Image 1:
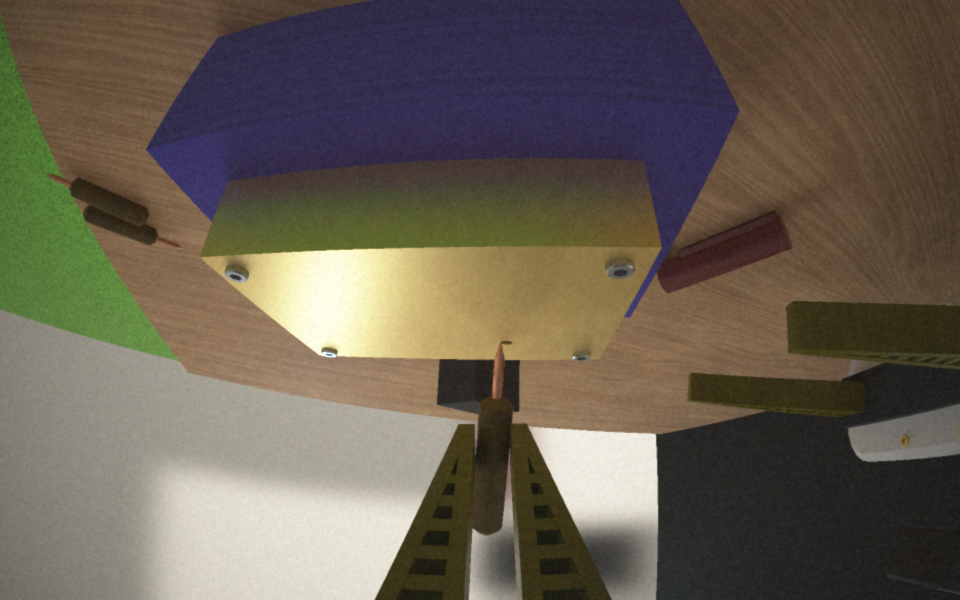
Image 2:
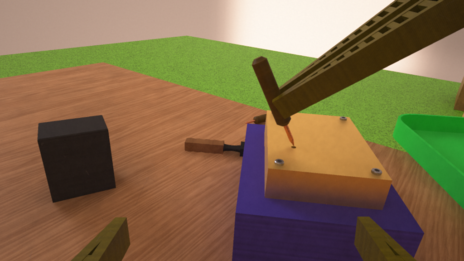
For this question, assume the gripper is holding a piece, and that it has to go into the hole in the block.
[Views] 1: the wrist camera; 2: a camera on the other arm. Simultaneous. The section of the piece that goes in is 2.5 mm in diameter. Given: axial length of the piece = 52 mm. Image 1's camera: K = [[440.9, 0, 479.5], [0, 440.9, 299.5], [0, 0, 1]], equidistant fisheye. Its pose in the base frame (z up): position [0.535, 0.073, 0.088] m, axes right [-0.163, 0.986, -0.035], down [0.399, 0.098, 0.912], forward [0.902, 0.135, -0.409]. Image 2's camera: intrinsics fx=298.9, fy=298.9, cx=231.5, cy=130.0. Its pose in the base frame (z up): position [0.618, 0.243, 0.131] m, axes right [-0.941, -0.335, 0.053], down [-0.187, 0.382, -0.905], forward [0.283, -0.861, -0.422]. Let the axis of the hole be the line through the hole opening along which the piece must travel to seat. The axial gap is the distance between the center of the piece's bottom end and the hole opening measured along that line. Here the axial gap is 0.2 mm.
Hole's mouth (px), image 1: [506, 342]
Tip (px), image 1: [500, 343]
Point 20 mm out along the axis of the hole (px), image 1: [505, 427]
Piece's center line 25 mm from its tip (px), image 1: [493, 442]
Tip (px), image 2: [293, 145]
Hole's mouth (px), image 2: [293, 147]
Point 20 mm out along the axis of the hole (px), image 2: [299, 113]
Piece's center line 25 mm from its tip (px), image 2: [277, 105]
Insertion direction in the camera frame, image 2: [-0.05, 0.91, 0.42]
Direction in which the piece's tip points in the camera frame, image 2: [0.41, 0.87, 0.28]
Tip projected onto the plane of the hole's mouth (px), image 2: [293, 146]
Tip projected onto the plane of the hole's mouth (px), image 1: [500, 342]

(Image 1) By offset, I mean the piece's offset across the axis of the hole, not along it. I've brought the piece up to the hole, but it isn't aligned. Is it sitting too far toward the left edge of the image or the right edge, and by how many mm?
The left edge, 1.4 mm

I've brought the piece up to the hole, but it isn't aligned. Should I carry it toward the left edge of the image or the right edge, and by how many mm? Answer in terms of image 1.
The right edge, 1.4 mm

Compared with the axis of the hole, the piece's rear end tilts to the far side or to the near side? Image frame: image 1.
Far side

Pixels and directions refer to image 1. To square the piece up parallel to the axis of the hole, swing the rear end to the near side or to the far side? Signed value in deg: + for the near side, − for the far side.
28

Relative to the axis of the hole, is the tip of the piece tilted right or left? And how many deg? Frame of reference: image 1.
3° right

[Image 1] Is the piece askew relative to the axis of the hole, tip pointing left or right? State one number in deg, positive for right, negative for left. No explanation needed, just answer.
3

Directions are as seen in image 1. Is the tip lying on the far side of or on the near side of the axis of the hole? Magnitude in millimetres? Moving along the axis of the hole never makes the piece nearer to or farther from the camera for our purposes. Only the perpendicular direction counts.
0.2 mm to the near side

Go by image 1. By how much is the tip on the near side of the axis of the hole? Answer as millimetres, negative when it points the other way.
0.2
